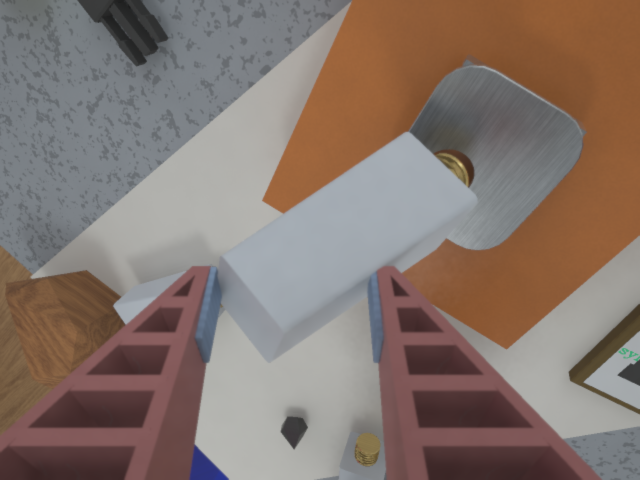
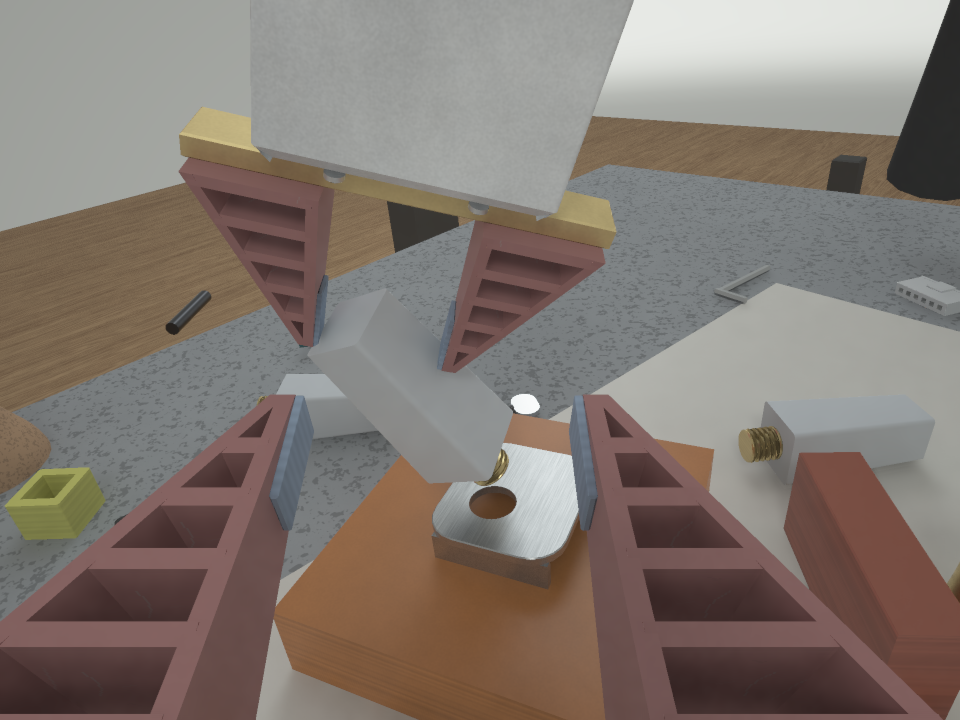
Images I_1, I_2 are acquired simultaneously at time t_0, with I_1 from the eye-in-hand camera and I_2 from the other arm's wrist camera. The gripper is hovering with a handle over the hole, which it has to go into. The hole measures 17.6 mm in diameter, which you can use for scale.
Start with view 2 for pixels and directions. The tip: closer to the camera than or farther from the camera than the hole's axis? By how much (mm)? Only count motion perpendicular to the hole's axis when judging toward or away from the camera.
4.4 mm farther
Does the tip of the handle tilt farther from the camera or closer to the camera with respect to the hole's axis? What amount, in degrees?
9° farther
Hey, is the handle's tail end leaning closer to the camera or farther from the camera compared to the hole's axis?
closer
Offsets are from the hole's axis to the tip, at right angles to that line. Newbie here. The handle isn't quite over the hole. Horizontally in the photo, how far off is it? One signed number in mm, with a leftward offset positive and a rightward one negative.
-0.7 mm
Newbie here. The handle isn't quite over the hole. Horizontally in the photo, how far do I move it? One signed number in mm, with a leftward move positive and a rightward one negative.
+0.7 mm
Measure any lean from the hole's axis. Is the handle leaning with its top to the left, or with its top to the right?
Top to the left
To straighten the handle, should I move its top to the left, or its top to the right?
Top to the right
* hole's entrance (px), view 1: (447, 173)
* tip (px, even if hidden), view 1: (448, 175)
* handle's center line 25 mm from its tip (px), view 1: (397, 210)
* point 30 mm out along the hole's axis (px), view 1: (438, 212)
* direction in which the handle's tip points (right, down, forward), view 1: [0.73, -0.48, 0.50]
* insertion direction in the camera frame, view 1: [0.31, -0.50, 0.81]
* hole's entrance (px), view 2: (492, 502)
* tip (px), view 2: (491, 468)
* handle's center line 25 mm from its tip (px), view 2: (452, 428)
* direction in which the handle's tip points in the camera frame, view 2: [0.55, 0.63, 0.56]
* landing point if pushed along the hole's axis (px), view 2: (493, 493)
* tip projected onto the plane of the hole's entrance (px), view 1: (451, 162)
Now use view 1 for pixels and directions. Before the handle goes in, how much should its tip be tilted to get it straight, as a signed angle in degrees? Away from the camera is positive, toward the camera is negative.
+12°
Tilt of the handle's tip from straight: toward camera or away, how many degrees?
Toward, 12°
